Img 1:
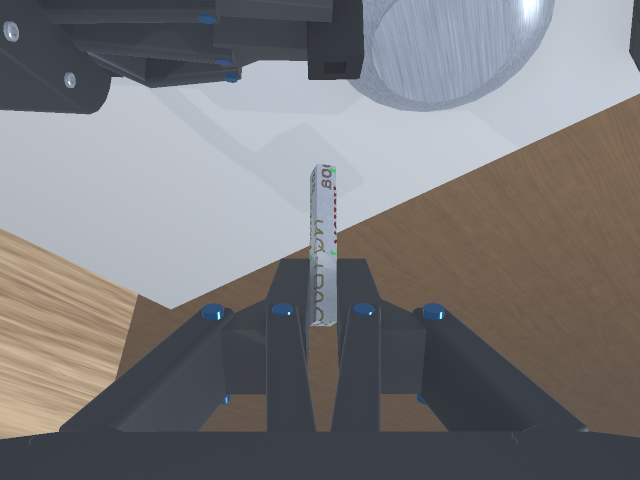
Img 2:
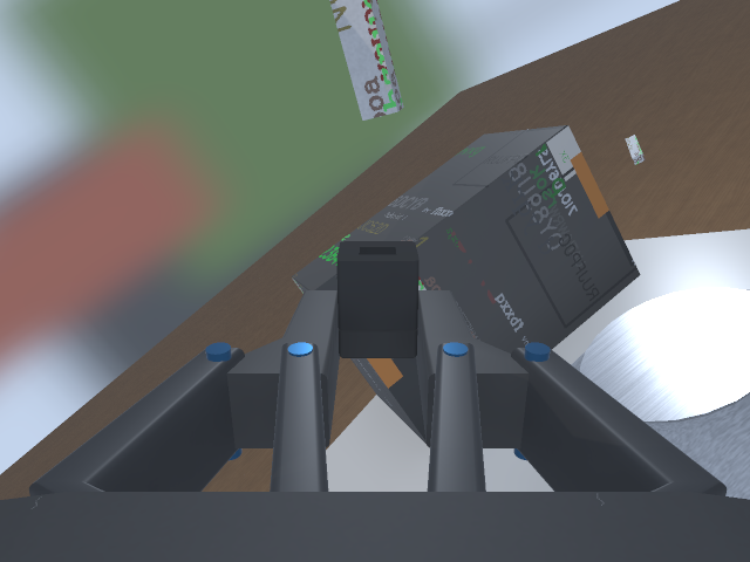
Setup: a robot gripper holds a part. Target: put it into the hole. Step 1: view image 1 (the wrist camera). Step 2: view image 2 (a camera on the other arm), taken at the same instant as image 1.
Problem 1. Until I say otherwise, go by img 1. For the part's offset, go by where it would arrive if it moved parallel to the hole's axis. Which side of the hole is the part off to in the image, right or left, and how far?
Left, 4.5 mm

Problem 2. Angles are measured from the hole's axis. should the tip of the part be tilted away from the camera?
no

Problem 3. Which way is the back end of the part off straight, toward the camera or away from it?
Toward the camera, by 15°.

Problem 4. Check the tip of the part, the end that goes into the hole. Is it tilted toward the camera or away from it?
Away from it

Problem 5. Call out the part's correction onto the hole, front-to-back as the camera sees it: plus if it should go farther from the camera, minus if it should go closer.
-1.0 mm

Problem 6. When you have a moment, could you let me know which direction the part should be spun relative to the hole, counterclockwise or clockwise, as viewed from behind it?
Counterclockwise

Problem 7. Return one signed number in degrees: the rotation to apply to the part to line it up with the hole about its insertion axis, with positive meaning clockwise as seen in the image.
-16

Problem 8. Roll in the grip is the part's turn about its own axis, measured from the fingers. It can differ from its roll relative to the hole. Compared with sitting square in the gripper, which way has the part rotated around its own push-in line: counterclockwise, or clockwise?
It has rotated clockwise, by 16 degrees.

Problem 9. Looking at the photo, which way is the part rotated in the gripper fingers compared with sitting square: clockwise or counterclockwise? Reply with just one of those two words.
clockwise
